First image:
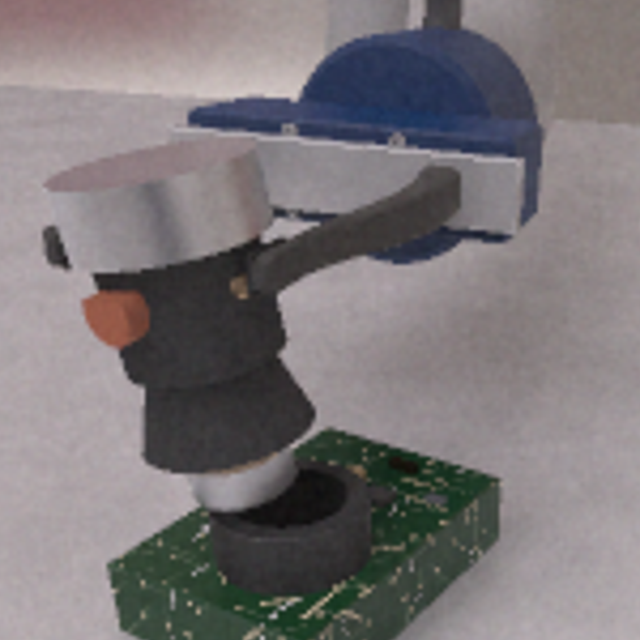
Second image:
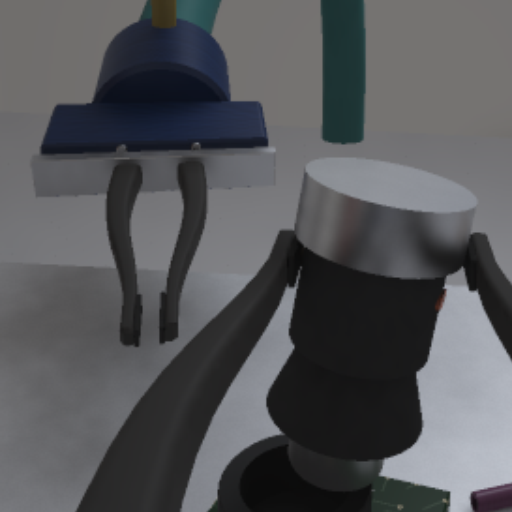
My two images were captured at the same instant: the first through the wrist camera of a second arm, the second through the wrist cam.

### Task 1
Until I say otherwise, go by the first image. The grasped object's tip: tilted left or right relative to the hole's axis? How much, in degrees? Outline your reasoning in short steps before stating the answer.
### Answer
Tip at (245, 485)
50 mm back along its center line: (188, 289)
If it were straight, that would be at (221, 288)
The difference has a component of 33.2 px left
At about 4.64 px/mm, that's 33.2 / 4.64 = 7.2 mm
Its top leans asin(7.2 / 50) = 8° that way, so its tip points right
=> right, 8 degrees

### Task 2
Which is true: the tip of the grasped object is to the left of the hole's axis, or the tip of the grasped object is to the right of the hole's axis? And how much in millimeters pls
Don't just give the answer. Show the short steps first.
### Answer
Tip at (245, 485), hole at (289, 496)
Gap along the axis ≈ 3.9 mm
Pushed straight in, it lands at (247, 498)
Its miss has a component of 42.1 px left
Scale that way ≈ 4.09 px/mm
Offset = 42.1 / 4.09 = 10.3 mm
=> left, 10.3 mm

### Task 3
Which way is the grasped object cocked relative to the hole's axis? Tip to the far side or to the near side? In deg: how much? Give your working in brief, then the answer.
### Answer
If it were straight, the grasped object would be seen about 61° from end-on
It's seen about 64° from end-on
Its top leans 64 - 61 = 3° to the far side, so its tip points to the near side
=> near side, 3 degrees
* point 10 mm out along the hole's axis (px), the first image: (286, 461)
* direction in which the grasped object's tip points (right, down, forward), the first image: [0.14, 0.85, 0.50]
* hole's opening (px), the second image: (296, 480)
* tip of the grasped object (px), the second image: (334, 458)
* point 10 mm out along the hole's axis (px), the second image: (297, 445)
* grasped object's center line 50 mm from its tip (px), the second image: (370, 283)
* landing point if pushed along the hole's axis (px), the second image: (334, 471)

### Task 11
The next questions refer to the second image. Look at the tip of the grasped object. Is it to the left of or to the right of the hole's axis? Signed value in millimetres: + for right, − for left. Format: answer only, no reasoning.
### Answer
9.9

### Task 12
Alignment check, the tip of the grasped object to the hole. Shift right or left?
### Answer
left
